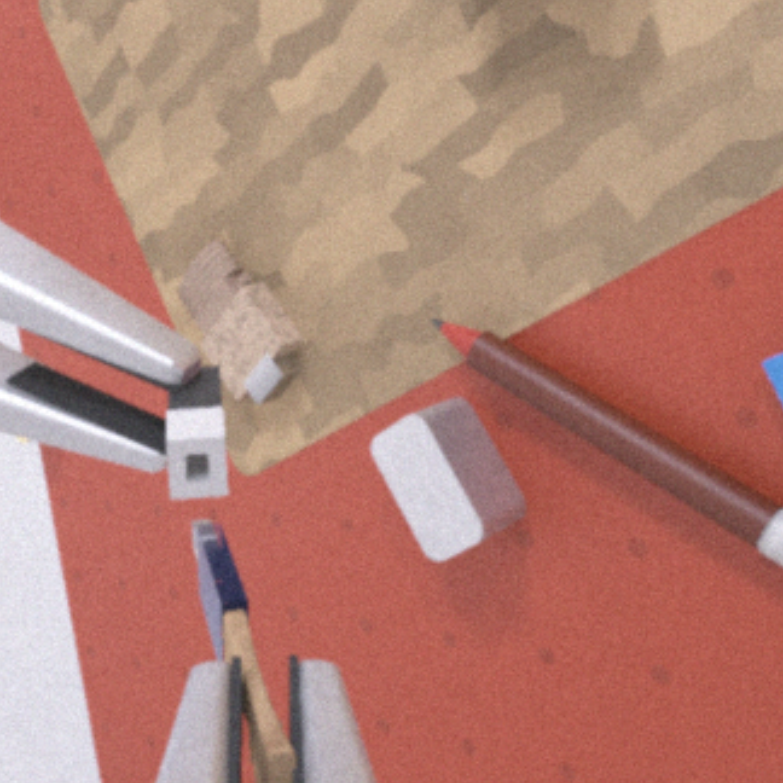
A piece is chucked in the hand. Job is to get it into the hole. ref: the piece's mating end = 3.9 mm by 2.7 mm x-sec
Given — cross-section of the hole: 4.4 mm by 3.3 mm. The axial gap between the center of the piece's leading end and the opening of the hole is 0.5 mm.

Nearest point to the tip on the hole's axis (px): [197, 470]
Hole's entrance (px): [197, 468]
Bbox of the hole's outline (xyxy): [184, 453, 209, 483]
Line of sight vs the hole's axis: 28°
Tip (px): [201, 531]

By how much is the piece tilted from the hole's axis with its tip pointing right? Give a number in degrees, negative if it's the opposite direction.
-7

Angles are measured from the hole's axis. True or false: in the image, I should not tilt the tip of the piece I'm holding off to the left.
True

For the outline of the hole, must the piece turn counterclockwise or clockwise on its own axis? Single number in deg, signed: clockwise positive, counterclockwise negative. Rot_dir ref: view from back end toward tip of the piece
-2

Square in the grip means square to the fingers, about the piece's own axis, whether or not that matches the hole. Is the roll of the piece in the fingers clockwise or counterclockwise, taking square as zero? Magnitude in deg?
1° counterclockwise
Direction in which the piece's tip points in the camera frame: [-0.20, -0.17, 0.97]

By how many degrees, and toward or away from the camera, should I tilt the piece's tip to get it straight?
7 degrees, toward the camera.

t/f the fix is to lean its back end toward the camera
false
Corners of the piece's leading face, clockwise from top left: [191, 520], [210, 518], [211, 543], [192, 545]
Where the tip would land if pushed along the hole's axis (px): [201, 529]

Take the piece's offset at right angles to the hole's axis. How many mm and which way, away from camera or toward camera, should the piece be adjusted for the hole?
9.9 mm toward the camera.

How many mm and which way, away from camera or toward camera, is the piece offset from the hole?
9.9 mm away from the camera.
